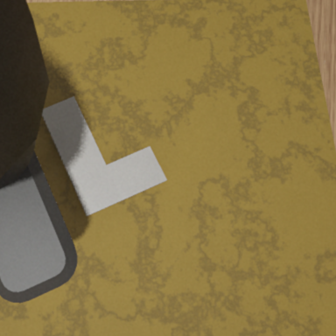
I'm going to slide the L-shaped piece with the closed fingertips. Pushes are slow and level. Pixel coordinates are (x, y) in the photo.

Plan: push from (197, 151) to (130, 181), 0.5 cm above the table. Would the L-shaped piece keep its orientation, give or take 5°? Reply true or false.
false
